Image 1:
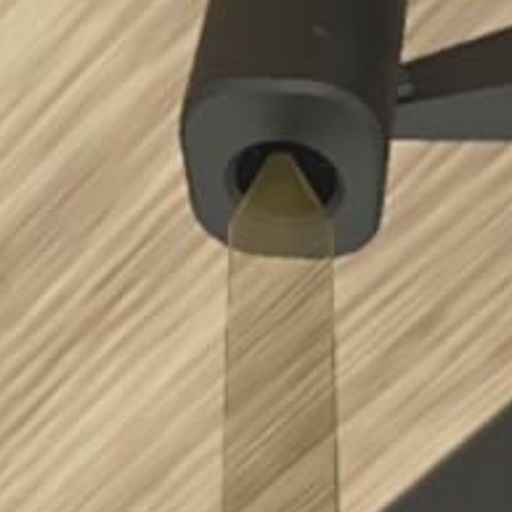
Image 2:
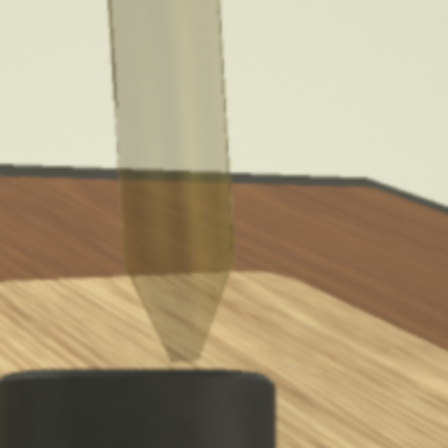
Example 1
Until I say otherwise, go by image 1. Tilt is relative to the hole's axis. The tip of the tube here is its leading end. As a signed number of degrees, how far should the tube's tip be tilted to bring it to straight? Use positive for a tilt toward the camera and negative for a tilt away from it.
-2°
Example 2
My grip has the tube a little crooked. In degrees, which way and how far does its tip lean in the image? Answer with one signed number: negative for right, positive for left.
8°
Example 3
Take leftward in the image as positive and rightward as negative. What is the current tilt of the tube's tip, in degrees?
8°
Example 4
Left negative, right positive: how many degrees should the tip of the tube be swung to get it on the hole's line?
8°
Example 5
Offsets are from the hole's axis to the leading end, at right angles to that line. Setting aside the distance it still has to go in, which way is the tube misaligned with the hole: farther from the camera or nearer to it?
Nearer
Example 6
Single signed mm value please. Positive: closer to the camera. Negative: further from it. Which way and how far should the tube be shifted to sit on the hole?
-5.1
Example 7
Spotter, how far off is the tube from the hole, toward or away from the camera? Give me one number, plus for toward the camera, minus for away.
+5.1 mm
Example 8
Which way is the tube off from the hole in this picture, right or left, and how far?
Left, 0.8 mm
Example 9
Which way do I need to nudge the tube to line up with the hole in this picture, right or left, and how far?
Right, 0.8 mm
